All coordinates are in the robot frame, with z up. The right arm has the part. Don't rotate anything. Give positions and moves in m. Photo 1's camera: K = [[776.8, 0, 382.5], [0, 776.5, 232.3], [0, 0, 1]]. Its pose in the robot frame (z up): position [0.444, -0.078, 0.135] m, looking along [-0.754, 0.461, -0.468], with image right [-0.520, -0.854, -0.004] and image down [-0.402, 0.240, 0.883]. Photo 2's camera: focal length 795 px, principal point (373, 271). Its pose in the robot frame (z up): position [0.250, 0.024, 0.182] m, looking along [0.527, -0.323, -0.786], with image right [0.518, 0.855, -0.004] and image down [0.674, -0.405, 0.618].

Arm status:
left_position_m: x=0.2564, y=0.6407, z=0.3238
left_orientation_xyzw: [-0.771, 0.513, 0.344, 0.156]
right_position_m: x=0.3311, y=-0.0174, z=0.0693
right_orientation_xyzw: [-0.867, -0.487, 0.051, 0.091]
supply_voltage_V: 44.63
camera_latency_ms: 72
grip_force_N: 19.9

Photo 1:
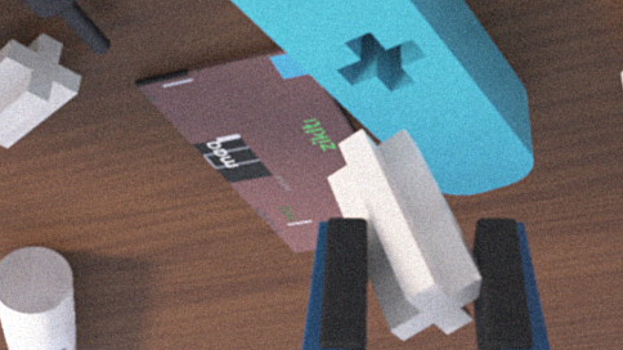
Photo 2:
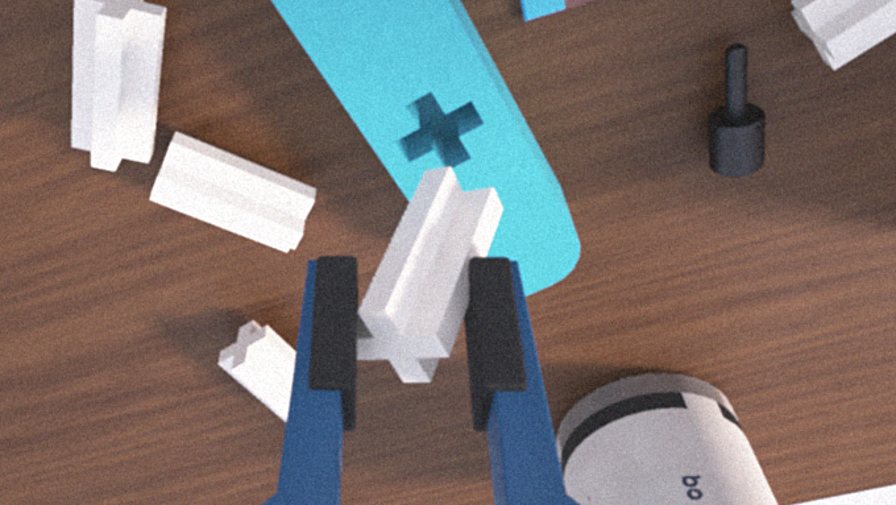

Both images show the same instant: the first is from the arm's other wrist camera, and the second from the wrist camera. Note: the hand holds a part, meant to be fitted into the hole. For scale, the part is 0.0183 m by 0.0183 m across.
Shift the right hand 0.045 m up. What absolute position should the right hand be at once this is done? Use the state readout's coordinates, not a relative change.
x=0.3311, y=-0.0174, z=0.1143
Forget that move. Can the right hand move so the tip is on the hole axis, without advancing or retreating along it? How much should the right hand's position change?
x=-0.0024, y=-0.0006, z=0.0000
